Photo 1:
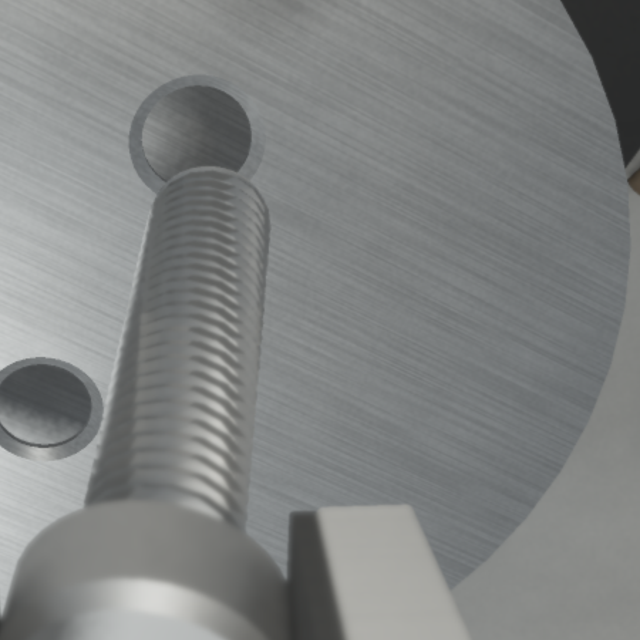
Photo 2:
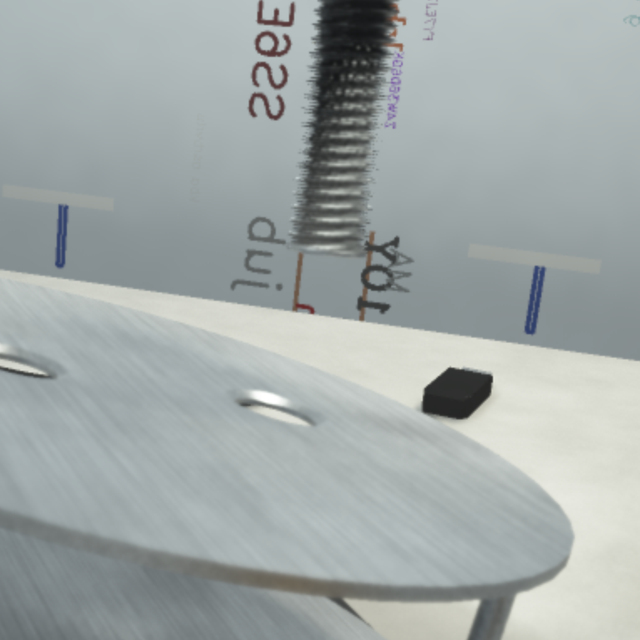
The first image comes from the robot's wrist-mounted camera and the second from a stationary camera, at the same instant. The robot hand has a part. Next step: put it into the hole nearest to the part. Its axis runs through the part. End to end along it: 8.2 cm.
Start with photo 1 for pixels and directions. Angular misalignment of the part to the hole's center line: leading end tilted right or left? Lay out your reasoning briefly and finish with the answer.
Leading end at (209, 218)
50 mm back along its center line: (173, 458)
If it were straight, that would be at (242, 423)
The difference has a component of 73.6 px left
At about 10.09 px/mm, that's 73.6 / 10.09 = 7.3 mm
Its back end leans asin(7.3 / 50) = 8° that way, so its leading end points right
Answer: Right
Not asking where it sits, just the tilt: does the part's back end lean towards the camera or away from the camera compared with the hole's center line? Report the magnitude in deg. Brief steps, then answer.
If it were straight, the part would be seen about 24° from end-on
It's seen about 29° from end-on
Its back end leans 29 - 24 = 5° away from the camera, so its leading end points towards the camera
Answer: 5° away
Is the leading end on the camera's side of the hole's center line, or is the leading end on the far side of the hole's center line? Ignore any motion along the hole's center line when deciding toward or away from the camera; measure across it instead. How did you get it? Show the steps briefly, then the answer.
Photo 1: leading end at (209, 218), hole at (197, 141)
Photo 2: leading end at (325, 253), hole at (276, 407)
Let g be the gap along the axis, d the offset away from photo 1's camera, and s the offset to the right in photo 1
s ≈ 0.1 mm
In photo 1 it looks 9.9 mm out along the axis: 0.35 g + 0.94 d = 9.9
In photo 2 it looks 30.7 mm out along the axis: 0.98 g - 0.19 d - 0.08 s = 30.7
Solving: g = 31.1 mm, d = -1.1 mm
Answer: Camera's side
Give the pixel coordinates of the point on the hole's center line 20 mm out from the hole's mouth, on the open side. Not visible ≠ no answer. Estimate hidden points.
(205, 193)
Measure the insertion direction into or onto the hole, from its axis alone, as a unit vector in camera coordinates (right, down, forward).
[-0.01, -0.52, 0.86]
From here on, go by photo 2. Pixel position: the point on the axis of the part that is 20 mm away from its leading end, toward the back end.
(339, 147)
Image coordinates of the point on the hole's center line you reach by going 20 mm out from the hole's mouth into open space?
(306, 308)
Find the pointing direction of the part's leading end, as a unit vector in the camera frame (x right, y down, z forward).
[-0.11, 0.98, 0.18]
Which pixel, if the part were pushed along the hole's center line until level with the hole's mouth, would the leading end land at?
(279, 407)
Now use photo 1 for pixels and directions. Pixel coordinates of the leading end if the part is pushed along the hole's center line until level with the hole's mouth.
(196, 135)
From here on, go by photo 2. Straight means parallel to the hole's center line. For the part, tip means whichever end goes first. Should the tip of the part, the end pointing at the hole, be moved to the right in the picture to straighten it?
No
